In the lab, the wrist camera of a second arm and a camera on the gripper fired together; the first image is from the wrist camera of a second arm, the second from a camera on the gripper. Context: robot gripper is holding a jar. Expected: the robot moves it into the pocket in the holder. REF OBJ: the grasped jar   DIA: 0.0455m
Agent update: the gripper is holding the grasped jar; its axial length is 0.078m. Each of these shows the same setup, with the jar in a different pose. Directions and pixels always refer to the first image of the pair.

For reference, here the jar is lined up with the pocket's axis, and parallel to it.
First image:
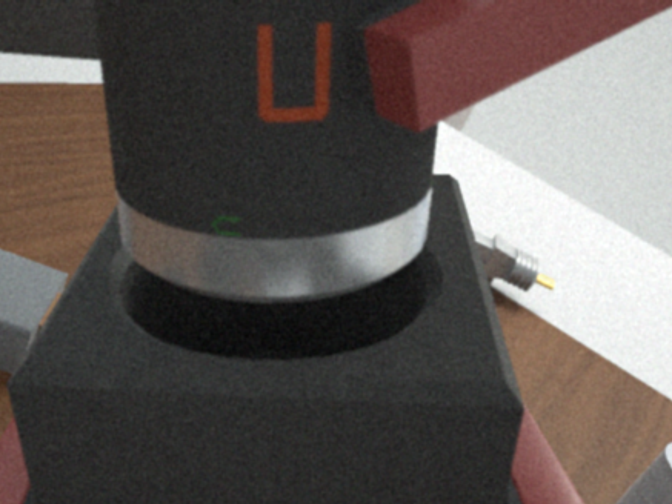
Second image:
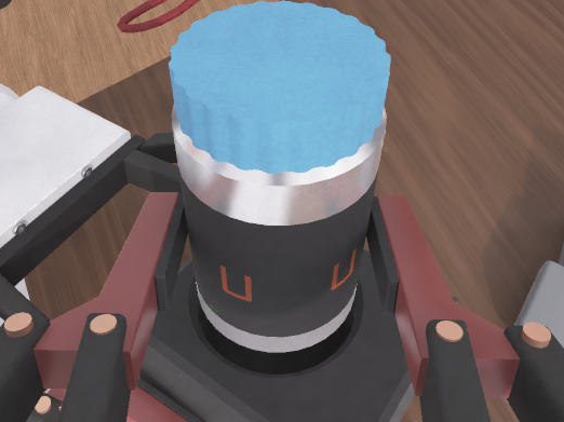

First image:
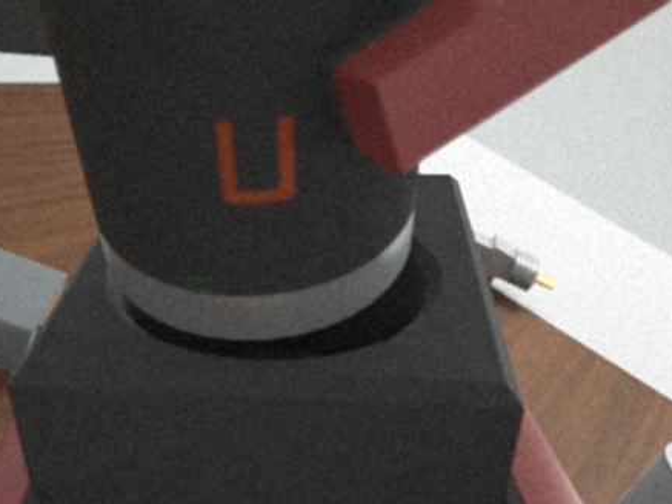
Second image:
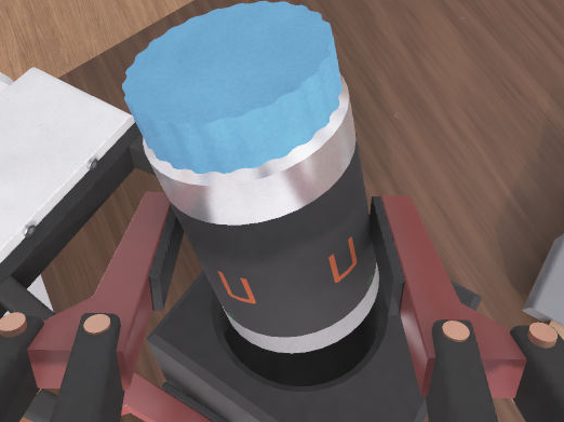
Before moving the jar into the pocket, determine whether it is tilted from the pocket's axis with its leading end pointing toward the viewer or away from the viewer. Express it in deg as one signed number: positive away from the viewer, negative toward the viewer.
15

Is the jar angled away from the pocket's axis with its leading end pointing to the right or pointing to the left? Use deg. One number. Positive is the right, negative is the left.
2

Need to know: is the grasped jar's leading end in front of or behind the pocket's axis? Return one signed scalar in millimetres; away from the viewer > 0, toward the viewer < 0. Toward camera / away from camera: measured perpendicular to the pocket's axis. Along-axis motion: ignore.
-1

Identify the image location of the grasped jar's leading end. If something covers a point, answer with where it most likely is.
(257, 237)

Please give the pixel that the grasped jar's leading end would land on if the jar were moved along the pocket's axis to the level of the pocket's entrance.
(258, 270)

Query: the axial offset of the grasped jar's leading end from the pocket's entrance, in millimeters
6

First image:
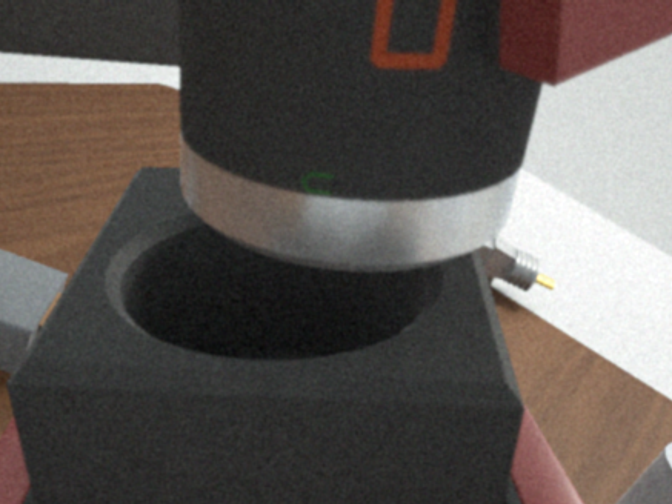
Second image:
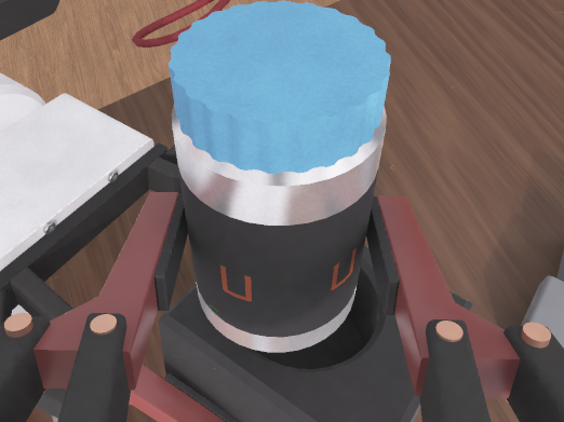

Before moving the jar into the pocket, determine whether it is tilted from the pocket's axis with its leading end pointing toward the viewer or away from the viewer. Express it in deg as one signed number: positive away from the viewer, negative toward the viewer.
1

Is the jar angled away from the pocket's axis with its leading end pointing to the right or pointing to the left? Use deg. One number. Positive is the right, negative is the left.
-3

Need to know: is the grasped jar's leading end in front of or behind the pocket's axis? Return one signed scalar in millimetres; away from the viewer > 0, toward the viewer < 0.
-5

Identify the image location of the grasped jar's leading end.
(342, 200)

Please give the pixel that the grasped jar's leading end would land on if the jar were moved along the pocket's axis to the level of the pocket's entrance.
(338, 283)

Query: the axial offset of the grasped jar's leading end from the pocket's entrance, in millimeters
13

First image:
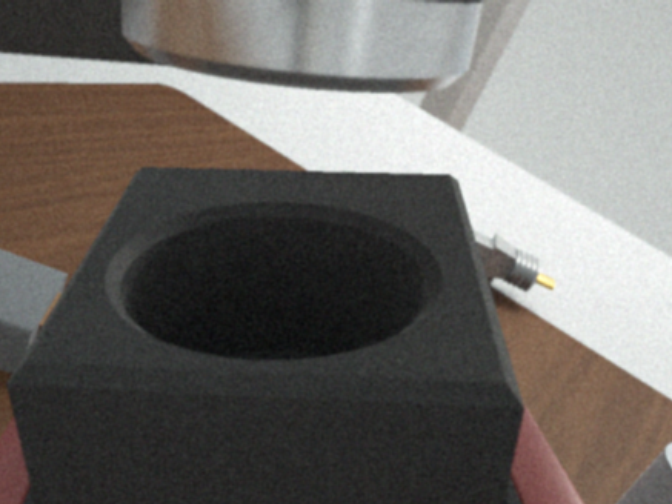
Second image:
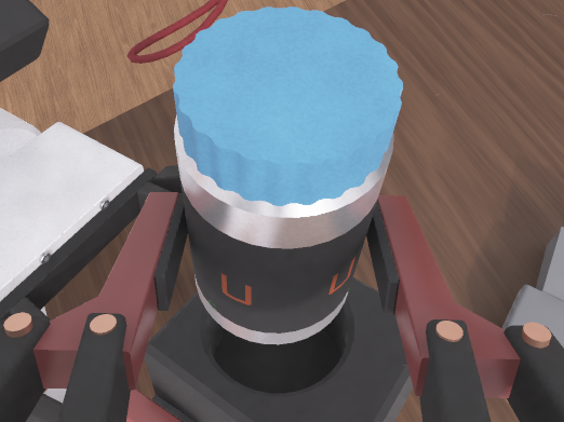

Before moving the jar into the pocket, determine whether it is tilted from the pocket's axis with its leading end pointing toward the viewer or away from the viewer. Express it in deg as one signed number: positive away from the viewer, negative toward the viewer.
-6

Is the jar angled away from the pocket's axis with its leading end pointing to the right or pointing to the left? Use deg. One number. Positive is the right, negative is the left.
-6

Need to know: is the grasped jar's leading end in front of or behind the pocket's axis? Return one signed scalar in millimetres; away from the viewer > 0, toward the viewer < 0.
0

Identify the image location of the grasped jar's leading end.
(294, 62)

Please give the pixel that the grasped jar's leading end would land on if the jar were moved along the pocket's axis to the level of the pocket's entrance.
(291, 268)

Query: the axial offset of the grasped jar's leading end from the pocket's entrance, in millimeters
31

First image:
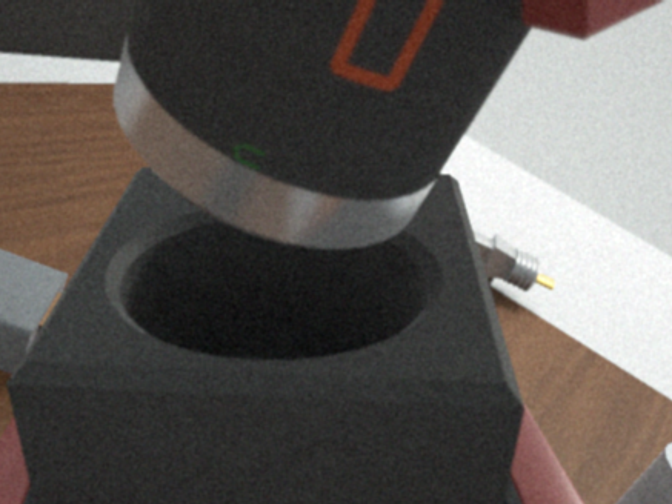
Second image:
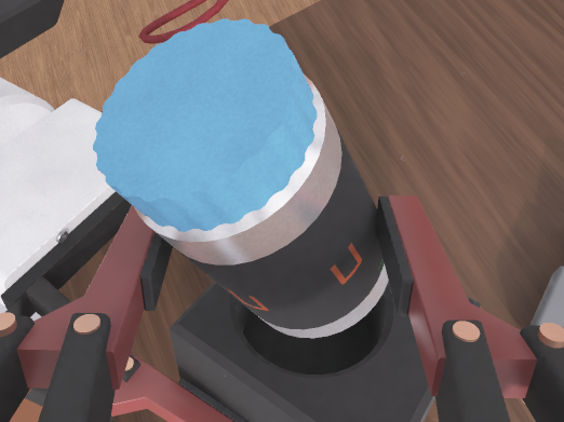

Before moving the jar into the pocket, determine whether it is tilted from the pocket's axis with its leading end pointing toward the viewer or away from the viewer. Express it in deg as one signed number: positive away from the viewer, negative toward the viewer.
14

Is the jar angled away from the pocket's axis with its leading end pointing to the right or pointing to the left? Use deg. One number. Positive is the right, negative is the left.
-21

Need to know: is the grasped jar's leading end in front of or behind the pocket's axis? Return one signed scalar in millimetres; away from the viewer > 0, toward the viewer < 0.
1

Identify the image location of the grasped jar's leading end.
(268, 147)

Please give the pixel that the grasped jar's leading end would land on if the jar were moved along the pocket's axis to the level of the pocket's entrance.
(269, 266)

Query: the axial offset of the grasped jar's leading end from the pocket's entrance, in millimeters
19

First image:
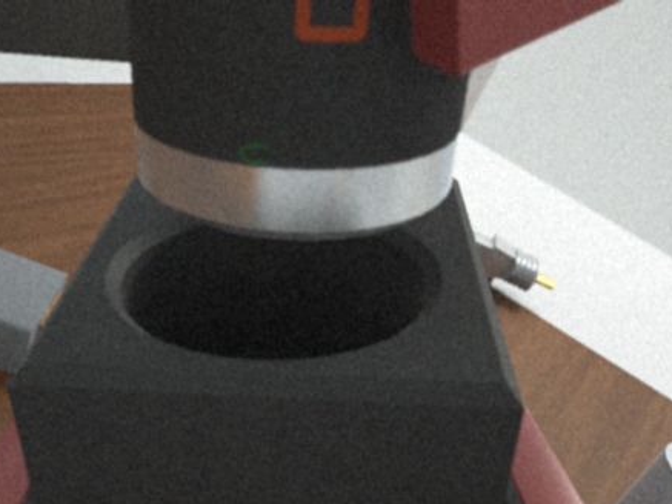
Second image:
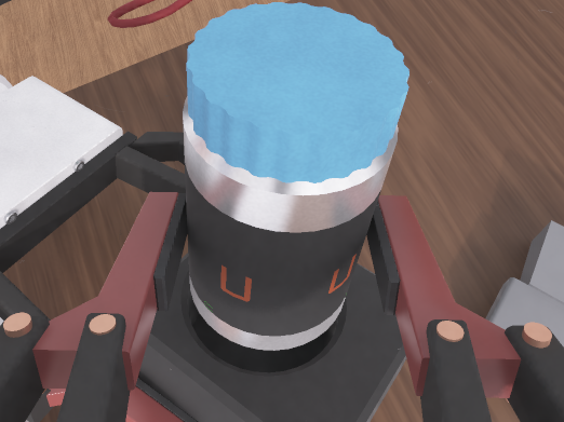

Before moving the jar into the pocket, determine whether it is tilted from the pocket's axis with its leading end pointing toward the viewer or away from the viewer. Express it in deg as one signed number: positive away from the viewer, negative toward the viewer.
0

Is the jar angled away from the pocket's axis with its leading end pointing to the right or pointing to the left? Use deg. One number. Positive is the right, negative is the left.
-2

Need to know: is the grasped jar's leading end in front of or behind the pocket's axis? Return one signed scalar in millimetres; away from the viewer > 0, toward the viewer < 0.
2

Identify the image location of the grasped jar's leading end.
(293, 180)

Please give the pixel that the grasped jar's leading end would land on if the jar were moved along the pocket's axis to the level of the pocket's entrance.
(292, 263)

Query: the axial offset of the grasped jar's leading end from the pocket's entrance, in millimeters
14
